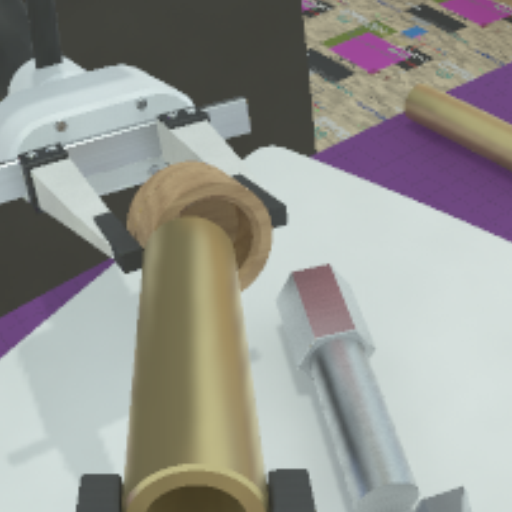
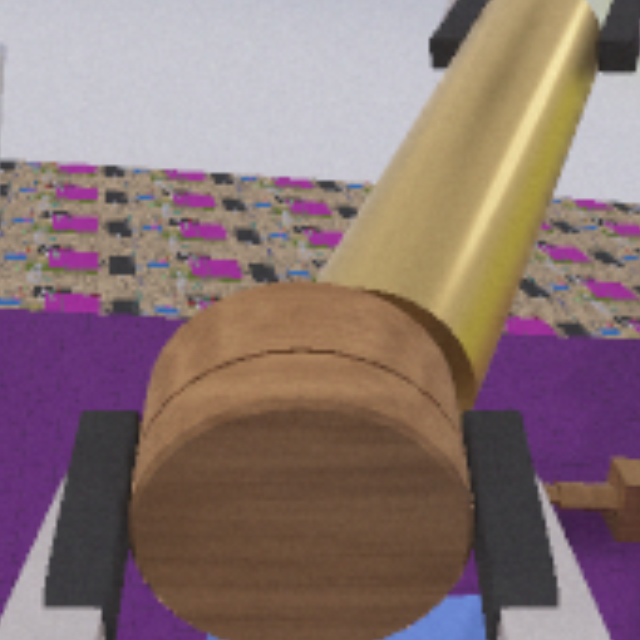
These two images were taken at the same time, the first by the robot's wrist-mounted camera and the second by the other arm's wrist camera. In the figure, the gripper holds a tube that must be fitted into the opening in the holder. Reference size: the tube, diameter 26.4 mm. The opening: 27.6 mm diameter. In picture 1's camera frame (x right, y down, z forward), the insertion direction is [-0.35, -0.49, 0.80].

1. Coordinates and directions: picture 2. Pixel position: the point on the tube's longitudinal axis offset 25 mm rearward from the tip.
x=426, y=274
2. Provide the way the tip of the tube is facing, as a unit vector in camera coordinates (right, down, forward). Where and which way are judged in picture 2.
[-0.33, 0.52, -0.79]
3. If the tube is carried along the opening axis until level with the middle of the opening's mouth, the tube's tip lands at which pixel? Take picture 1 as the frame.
x=181, y=251
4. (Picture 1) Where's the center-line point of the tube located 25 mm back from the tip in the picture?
x=190, y=297
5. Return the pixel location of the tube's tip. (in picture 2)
x=377, y=374
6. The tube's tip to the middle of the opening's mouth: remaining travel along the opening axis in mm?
6.8 mm
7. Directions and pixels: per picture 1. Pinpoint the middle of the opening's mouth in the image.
x=212, y=245
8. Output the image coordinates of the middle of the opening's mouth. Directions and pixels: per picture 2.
x=301, y=413
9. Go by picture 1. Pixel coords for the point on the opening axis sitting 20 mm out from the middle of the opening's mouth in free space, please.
x=239, y=270
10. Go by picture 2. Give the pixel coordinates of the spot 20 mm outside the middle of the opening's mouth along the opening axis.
x=301, y=326
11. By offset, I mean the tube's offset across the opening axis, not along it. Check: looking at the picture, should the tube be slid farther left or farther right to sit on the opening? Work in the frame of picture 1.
Farther right
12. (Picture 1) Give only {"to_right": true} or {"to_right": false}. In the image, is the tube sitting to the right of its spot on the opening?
{"to_right": false}
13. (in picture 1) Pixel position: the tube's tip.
x=189, y=259
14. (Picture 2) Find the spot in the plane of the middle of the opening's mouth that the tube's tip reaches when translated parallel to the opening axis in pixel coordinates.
x=379, y=406
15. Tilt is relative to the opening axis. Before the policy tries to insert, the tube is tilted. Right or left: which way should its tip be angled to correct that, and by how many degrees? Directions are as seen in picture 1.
Left, 20 degrees
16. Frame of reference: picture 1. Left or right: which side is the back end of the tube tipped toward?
Left
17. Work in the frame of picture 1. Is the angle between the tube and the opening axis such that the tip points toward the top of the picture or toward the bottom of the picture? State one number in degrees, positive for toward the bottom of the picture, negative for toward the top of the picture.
-1
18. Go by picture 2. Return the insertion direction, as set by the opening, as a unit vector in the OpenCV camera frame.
[0.00, 0.51, -0.86]
